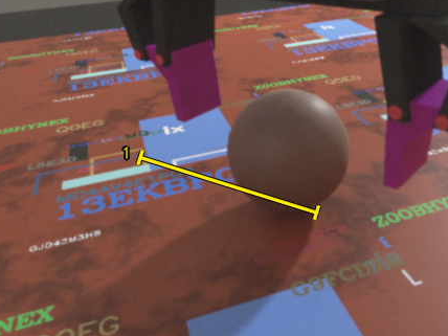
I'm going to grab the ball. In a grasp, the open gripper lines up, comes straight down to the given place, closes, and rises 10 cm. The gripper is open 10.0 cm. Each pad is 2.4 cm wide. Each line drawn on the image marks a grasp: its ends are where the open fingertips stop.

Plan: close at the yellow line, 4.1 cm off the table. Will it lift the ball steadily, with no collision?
No
